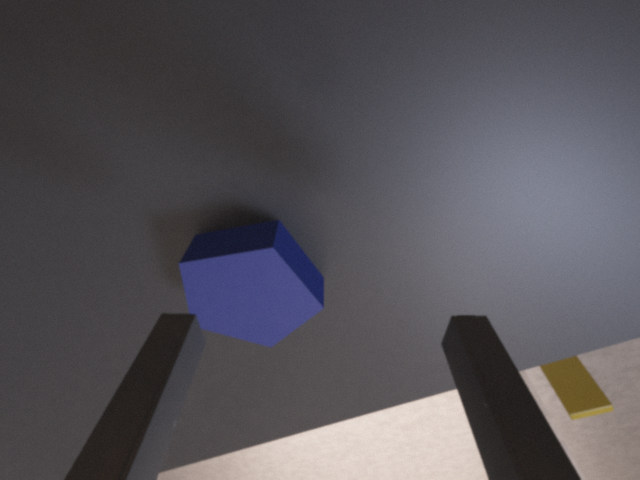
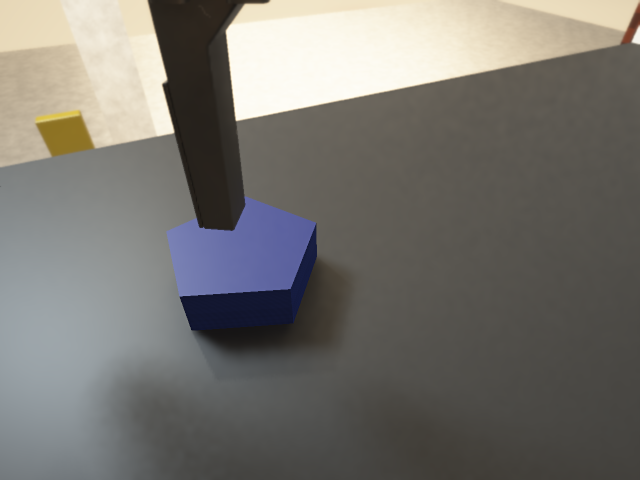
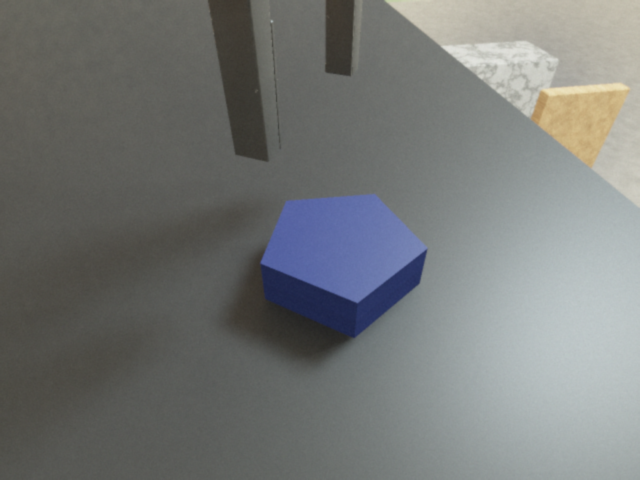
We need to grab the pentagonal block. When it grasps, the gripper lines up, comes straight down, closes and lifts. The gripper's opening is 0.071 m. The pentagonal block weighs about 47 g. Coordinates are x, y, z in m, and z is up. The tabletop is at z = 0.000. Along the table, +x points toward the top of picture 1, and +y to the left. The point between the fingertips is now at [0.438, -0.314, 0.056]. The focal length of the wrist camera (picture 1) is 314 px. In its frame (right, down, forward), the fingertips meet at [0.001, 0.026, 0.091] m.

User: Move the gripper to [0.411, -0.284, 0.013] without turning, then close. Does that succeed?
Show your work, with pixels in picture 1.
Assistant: Open fingertips: [178, 288] and [335, 289]
Their height above the table: 0.013 m
Way in: clear.
The fingers overlap it by 0.007 m from their tips.
Width at the pads: 0.060 m
Once gripped, the pads press on it head-on.
Weight: about 47 g
Center of mass: [252, 286], 0.002 m horizontally from the middle of where it's gripped
The pads can hold that.
Answer: Yes

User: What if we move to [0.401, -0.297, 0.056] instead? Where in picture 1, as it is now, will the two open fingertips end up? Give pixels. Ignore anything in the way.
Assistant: [178, 392] and [375, 394]

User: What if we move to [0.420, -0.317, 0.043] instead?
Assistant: [232, 331] and [431, 332]

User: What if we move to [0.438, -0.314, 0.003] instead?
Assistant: [240, 227] and [407, 228]
